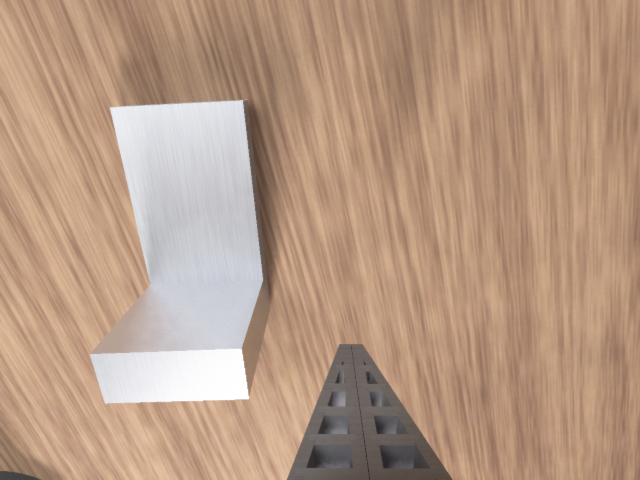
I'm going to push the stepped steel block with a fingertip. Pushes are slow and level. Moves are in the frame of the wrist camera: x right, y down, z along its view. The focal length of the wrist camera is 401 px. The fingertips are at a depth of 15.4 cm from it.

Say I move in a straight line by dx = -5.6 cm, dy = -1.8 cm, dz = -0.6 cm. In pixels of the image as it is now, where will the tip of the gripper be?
(200, 307)

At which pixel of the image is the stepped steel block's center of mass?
(196, 276)

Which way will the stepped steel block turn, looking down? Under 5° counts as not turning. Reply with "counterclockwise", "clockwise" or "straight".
straight
